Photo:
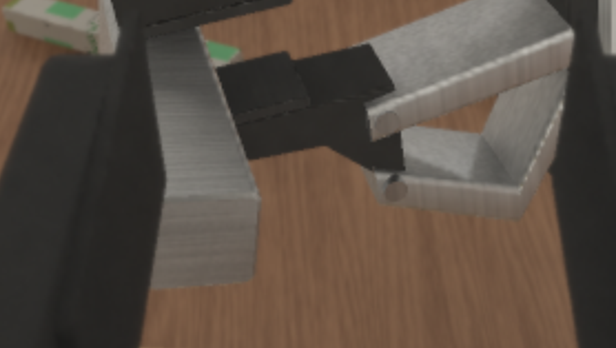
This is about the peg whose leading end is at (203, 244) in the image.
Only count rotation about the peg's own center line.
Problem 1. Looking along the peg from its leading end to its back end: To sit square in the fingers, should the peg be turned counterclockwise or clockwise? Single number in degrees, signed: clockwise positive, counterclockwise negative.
-14

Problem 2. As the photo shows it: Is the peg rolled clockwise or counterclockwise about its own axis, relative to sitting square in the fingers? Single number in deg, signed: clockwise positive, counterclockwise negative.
14

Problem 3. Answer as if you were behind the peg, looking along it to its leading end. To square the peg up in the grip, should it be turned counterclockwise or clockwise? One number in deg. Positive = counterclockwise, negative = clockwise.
-14
